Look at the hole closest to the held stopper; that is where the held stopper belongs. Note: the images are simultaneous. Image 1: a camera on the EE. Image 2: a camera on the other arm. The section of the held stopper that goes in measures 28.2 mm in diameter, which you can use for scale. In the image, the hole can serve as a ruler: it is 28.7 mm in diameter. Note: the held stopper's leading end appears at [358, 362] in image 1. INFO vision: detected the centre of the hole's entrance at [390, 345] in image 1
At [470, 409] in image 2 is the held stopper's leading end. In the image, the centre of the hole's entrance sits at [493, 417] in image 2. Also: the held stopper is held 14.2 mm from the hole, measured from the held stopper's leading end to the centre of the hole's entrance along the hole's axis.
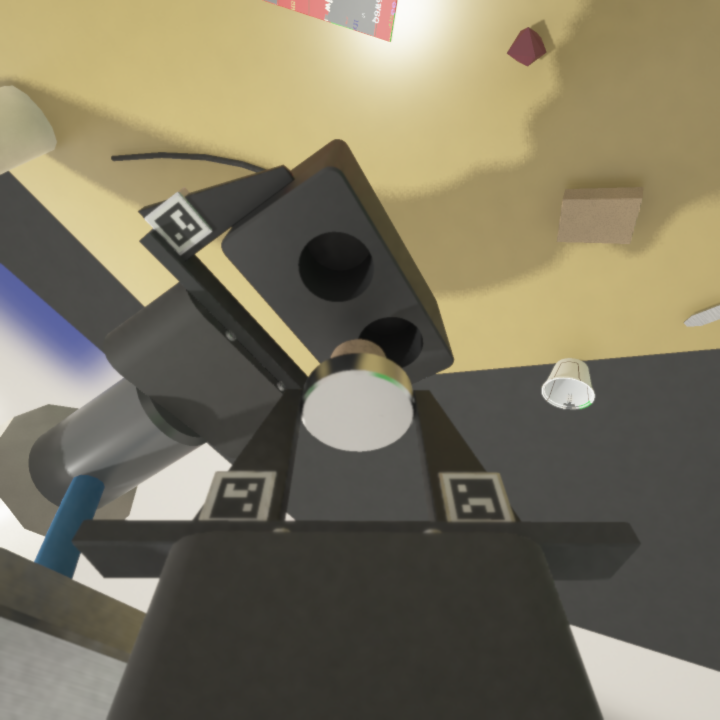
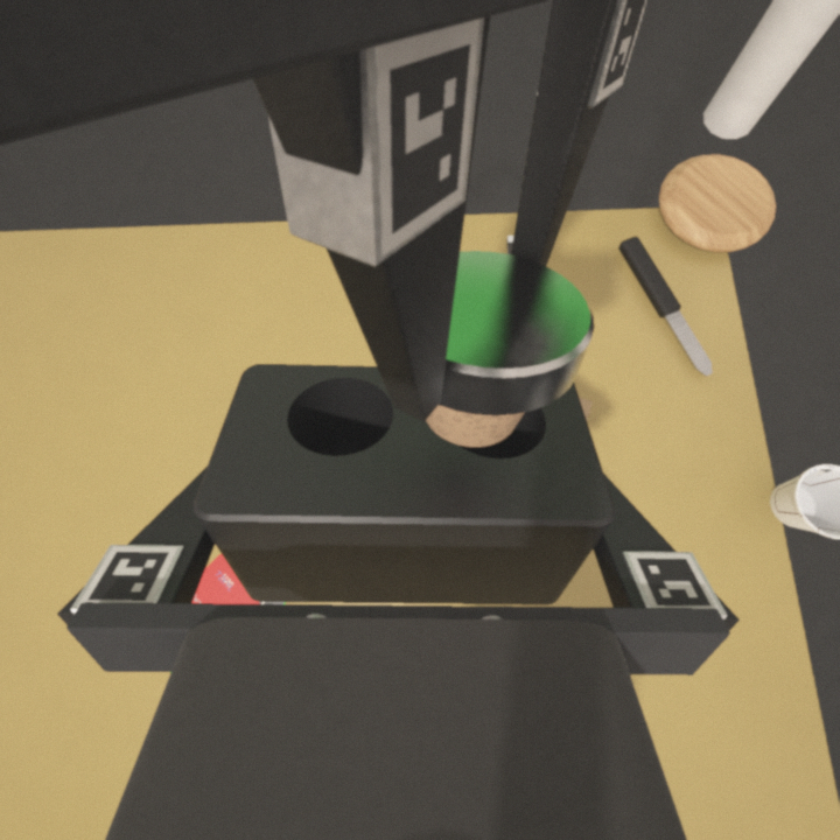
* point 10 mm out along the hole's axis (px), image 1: [391, 359]
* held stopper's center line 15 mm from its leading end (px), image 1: [358, 387]
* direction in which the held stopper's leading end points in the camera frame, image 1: [0.00, -0.62, 0.78]
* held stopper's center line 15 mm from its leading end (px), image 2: [478, 361]
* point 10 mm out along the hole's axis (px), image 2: [499, 391]
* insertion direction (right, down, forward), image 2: [-0.03, 0.66, 0.75]
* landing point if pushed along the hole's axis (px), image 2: [464, 447]
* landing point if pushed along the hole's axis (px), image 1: [358, 341]
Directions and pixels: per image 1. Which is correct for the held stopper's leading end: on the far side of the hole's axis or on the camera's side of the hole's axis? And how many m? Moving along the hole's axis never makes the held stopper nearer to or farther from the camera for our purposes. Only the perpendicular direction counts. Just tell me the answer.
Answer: 0.003 m to the camera's side
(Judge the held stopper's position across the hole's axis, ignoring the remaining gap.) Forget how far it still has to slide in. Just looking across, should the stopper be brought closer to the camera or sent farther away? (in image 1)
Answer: farther away
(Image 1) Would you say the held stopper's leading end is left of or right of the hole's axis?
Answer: left
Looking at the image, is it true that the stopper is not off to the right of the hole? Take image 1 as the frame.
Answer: Yes
